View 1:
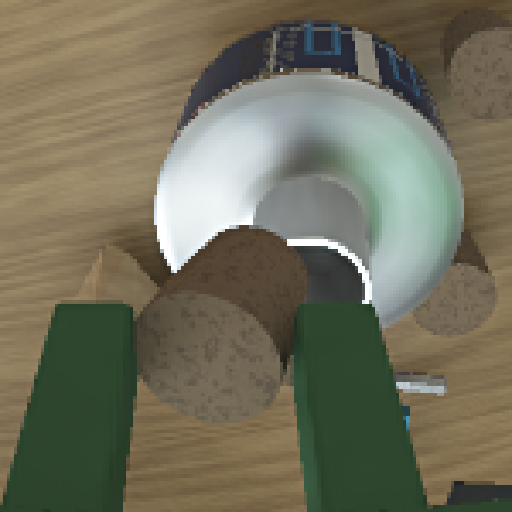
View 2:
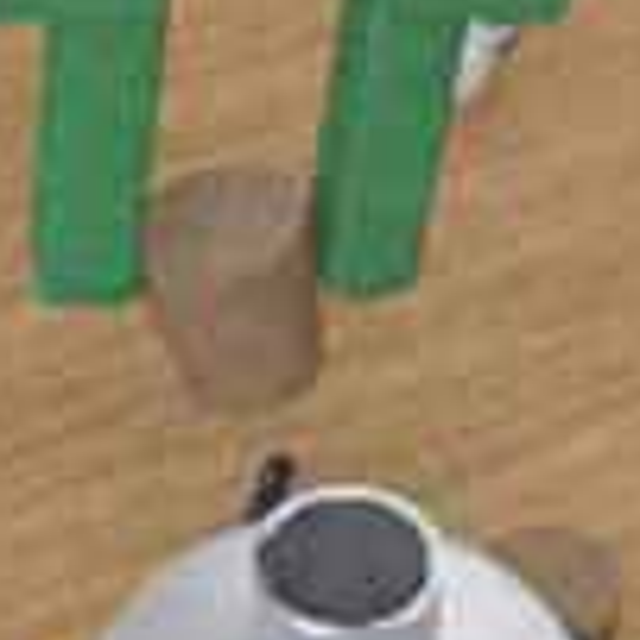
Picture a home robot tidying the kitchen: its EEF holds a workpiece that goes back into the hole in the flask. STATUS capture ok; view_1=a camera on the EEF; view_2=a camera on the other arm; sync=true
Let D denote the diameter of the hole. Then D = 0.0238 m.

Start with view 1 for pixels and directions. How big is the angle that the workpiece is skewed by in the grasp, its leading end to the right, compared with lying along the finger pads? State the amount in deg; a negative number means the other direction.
+18

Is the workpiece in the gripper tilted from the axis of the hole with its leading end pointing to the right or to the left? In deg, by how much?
Right, 12°

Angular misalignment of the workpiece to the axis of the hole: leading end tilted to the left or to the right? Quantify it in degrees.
Right, 12°

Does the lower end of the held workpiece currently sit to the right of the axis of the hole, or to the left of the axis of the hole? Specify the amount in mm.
Left, 10.5 mm

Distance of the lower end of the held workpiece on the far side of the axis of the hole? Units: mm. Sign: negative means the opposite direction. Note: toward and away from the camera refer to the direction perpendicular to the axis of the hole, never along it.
-17.2

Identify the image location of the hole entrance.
(307, 292)

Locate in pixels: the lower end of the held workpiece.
(252, 276)

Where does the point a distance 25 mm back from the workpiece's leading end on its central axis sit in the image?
(206, 356)

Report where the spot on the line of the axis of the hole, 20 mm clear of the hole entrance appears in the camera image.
(305, 351)

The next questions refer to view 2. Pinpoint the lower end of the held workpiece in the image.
(254, 365)

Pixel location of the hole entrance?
(348, 558)

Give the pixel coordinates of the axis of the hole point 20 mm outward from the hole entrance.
(354, 455)

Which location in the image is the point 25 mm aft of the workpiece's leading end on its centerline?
(215, 230)

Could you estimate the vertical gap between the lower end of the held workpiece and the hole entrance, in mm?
21.9 mm

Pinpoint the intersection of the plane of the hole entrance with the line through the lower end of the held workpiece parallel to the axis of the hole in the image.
(252, 476)

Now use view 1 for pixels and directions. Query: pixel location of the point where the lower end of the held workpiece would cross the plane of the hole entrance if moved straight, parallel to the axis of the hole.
(260, 216)

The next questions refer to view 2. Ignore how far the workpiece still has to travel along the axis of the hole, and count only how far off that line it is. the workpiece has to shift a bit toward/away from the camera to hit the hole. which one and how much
toward, 14.6 mm

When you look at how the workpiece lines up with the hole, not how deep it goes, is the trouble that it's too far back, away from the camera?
Yes

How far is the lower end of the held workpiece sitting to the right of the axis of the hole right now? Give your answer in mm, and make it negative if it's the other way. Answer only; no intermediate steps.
-13.9

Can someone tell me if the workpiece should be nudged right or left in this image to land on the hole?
It should be nudged right.
